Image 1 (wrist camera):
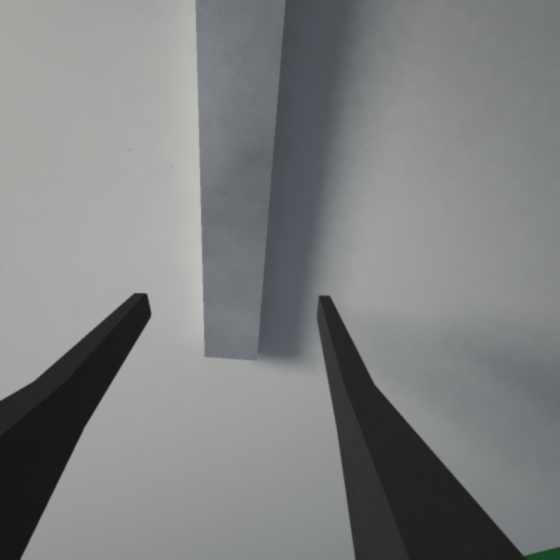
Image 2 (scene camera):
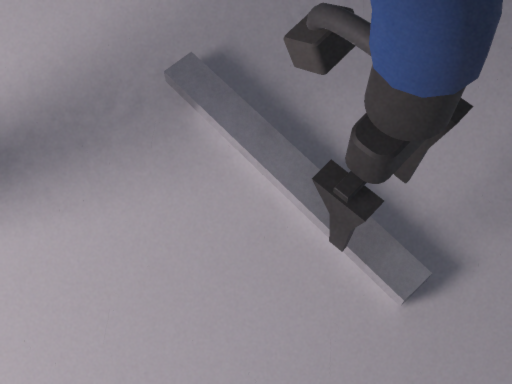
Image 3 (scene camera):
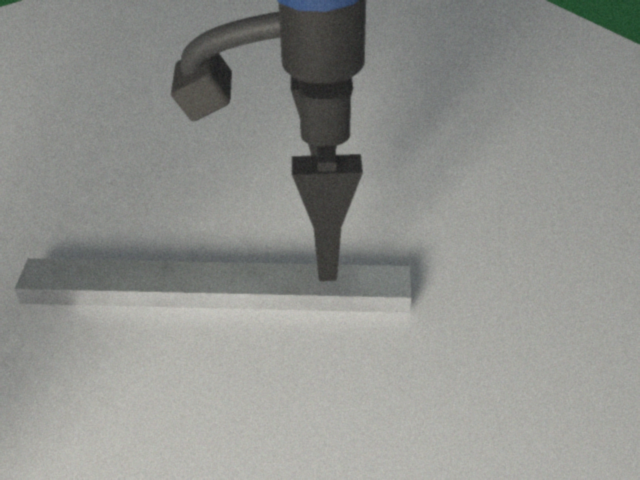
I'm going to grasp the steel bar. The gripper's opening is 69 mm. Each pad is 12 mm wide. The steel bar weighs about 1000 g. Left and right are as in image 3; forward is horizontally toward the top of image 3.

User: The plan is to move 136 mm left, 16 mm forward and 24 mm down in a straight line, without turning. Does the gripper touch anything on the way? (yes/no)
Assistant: no
